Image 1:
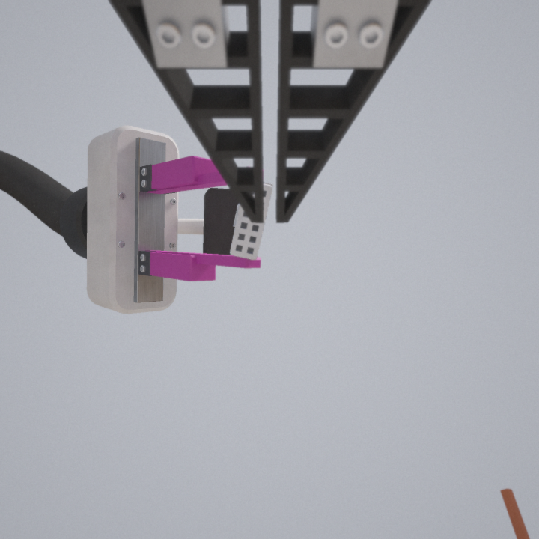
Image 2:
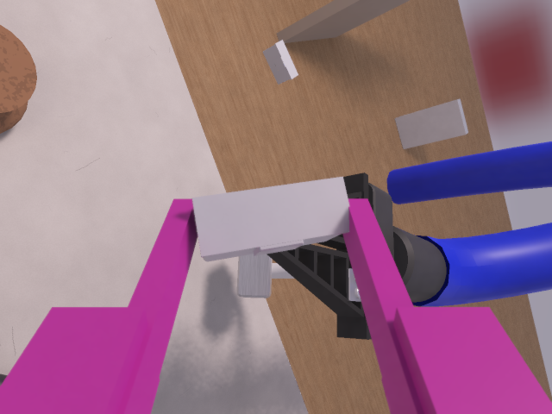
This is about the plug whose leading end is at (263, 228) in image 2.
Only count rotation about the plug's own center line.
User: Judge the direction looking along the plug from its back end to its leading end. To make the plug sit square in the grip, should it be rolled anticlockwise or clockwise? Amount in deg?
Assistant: clockwise, 11 deg
